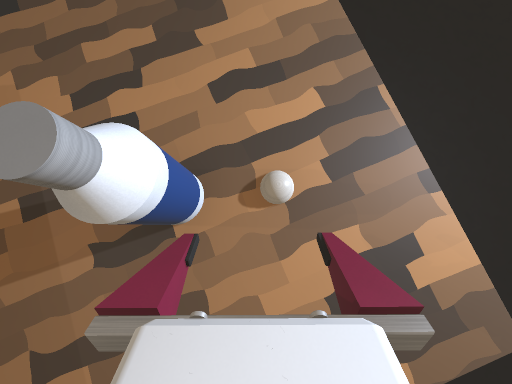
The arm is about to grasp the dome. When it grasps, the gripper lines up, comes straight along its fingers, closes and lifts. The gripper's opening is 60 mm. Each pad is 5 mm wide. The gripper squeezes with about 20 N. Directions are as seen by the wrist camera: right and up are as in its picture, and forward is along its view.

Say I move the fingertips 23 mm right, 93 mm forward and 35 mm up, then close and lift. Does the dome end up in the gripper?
No.

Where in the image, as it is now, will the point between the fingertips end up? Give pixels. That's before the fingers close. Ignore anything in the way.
(280, 179)

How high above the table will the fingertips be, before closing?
13 mm

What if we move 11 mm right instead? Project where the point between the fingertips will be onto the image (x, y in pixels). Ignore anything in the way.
(279, 236)

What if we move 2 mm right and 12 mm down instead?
(262, 259)

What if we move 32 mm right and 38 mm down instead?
(320, 310)

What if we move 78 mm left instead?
(104, 236)
